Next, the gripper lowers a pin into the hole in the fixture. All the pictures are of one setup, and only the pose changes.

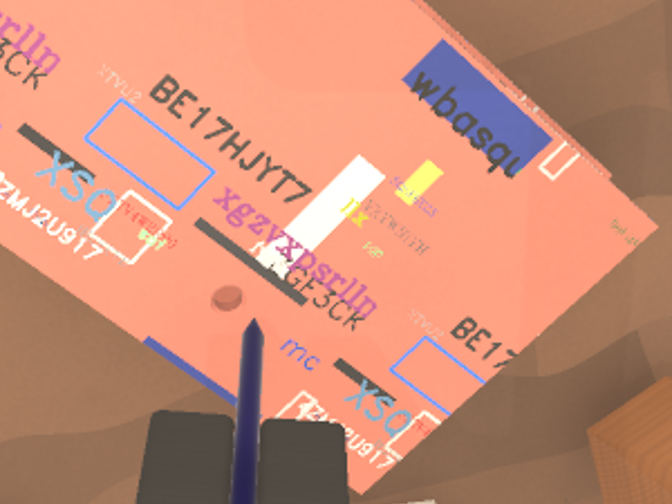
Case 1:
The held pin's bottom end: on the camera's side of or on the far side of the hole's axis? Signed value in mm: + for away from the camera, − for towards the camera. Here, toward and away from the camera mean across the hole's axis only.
3
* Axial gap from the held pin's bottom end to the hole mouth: 1 mm

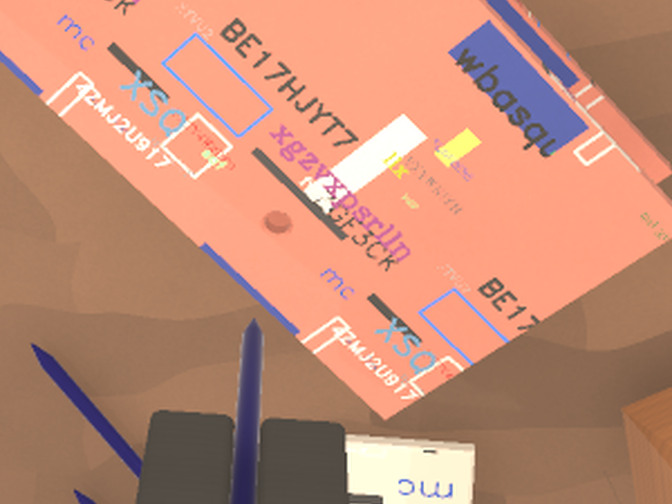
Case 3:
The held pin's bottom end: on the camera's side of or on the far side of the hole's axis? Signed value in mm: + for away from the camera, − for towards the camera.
0
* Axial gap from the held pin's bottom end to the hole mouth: 25 mm

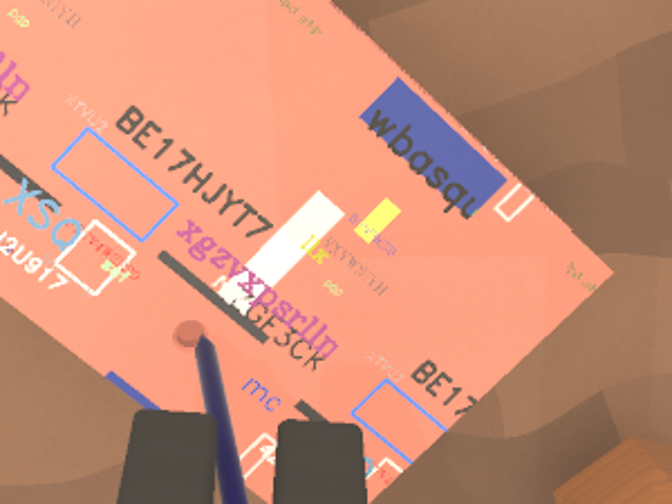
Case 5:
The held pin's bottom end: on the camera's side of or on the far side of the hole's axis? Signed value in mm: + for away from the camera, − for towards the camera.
0
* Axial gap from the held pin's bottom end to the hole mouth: 1 mm

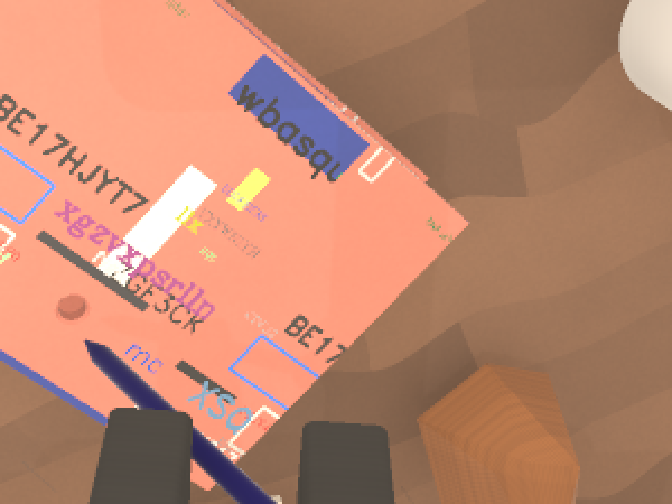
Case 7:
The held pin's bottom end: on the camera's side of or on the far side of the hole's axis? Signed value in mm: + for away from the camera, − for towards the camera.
-1
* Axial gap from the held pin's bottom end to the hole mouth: 11 mm

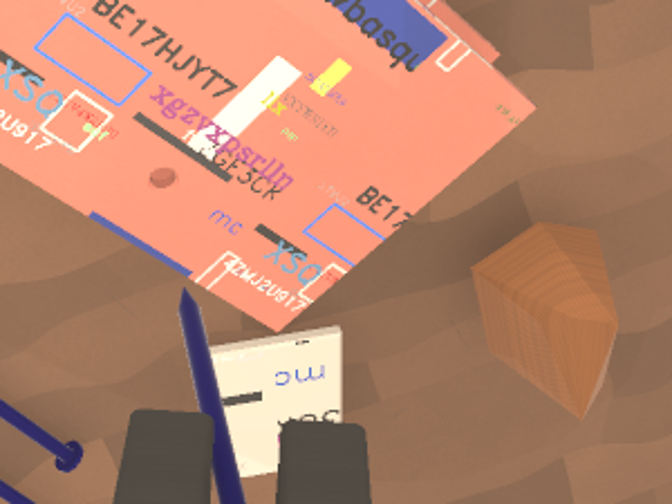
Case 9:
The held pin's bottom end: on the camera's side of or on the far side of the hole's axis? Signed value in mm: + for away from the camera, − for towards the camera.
-4
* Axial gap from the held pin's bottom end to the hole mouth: 29 mm

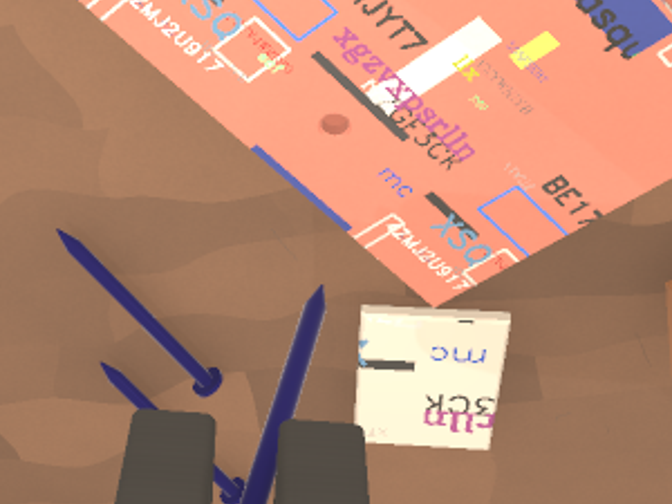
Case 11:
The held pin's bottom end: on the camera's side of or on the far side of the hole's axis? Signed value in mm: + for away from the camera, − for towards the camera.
6
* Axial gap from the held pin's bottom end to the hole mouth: 26 mm

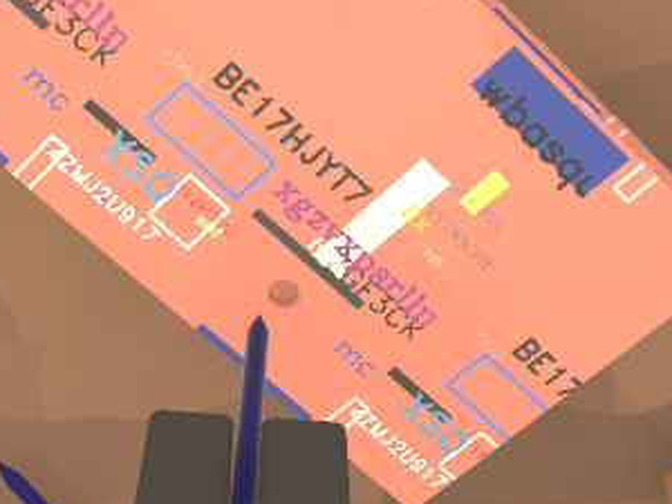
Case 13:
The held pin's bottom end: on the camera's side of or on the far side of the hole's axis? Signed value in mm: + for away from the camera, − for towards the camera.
3
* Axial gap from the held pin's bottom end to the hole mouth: 0 mm

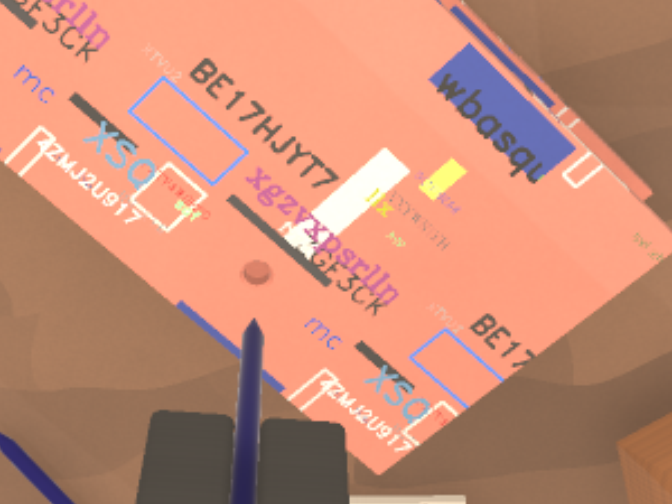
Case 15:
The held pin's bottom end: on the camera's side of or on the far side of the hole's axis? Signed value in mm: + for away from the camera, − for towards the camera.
0
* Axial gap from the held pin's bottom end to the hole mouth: 12 mm
